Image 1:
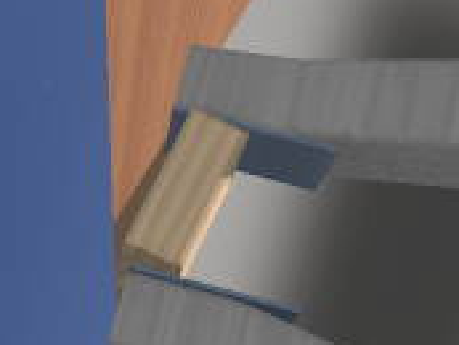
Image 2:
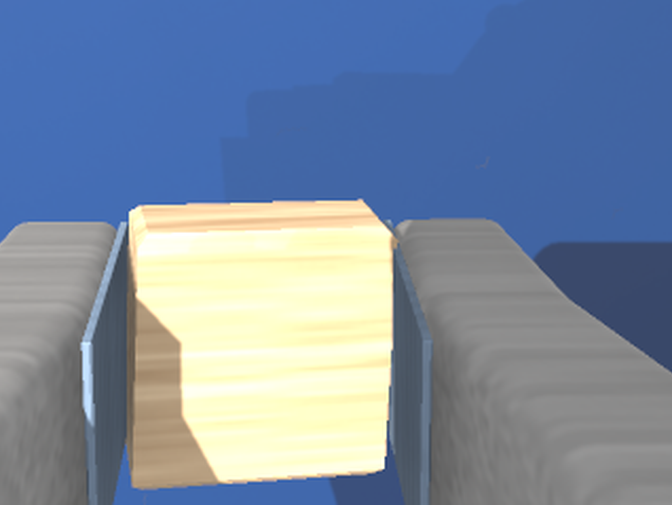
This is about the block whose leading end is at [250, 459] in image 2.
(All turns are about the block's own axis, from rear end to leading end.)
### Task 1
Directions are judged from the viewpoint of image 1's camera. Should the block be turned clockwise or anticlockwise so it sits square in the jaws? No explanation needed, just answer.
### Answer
Anticlockwise
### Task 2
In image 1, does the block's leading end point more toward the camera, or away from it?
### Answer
Toward
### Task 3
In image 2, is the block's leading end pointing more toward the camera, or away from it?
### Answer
Away
